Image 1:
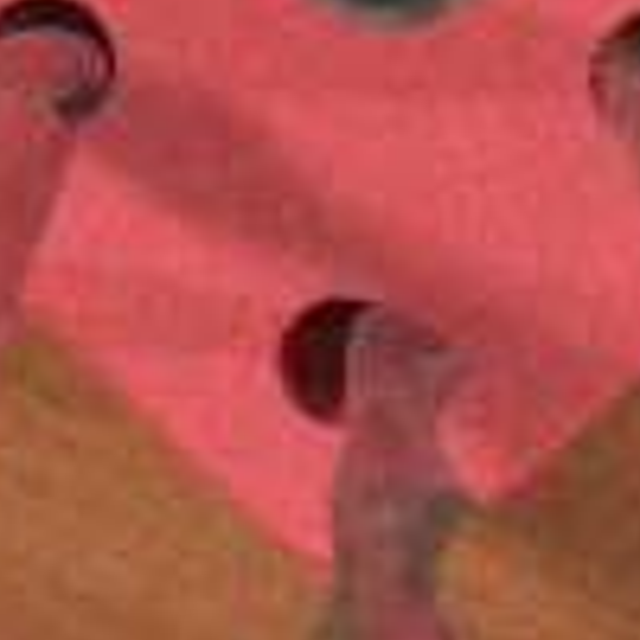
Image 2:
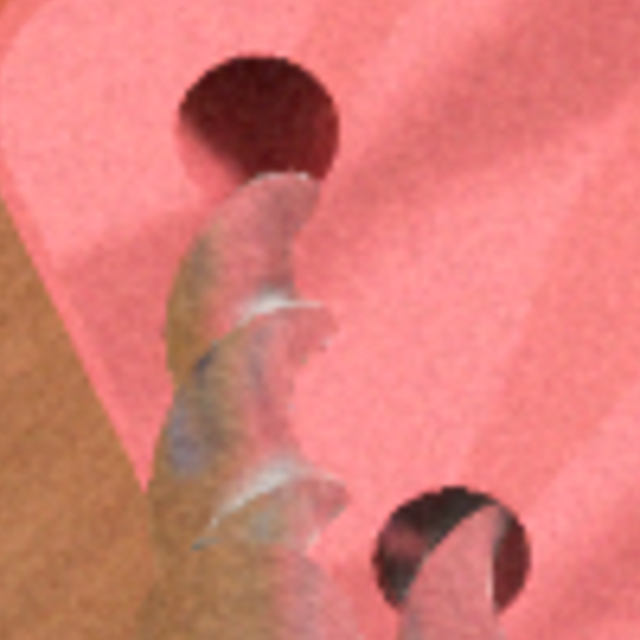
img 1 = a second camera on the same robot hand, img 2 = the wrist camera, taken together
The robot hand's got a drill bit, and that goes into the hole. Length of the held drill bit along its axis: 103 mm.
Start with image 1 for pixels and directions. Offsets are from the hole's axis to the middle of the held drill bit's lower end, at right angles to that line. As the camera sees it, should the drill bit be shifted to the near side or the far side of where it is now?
the far side

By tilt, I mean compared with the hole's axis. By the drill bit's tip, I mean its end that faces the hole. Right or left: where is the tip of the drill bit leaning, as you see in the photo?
right

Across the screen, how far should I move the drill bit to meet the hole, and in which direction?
4.9 mm to the left

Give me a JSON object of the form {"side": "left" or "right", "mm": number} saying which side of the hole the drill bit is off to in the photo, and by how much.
{"side": "right", "mm": 4.9}

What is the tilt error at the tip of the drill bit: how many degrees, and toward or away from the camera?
2° toward the camera

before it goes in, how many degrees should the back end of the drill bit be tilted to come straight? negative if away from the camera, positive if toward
+2°
